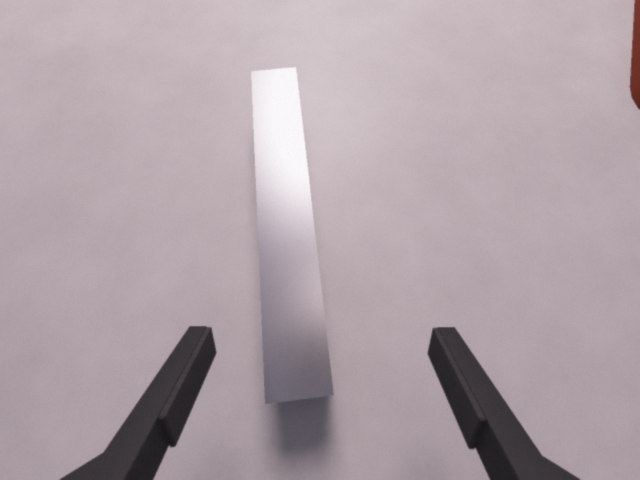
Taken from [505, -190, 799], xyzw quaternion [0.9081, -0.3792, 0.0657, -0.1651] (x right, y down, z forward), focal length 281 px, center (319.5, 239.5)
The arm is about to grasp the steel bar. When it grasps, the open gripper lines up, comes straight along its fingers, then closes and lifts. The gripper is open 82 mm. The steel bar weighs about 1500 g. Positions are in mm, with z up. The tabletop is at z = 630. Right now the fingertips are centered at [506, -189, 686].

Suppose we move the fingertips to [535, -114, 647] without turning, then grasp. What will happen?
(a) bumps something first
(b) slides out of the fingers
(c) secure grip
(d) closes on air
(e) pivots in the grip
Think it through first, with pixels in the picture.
Open fingertips: [199, 210] and [334, 210]
Their height above the table: 17 mm
Way in: clear.
The fingers overlap it by 27 mm from their tips.
Width at the pads: 30 mm
Once gripped, the pads press on it head-on.
Weight: about 1500 g
Center of mass: [287, 210]
The pads can hold that.
Answer: c

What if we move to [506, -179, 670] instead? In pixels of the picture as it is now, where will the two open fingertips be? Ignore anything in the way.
[213, 323] and [399, 324]

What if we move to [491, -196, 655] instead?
[222, 375] and [398, 376]

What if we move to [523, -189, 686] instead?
[249, 306] and [456, 307]

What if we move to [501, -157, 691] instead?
[150, 286] and [360, 287]
